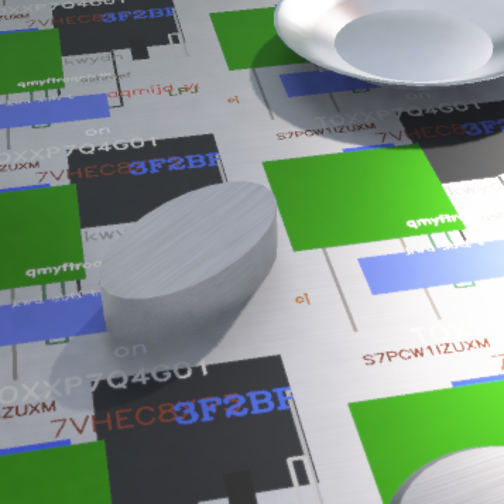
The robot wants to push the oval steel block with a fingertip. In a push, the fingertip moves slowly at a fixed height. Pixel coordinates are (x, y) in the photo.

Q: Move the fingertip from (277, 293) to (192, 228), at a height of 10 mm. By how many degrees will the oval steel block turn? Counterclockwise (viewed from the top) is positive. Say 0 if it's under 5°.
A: 45
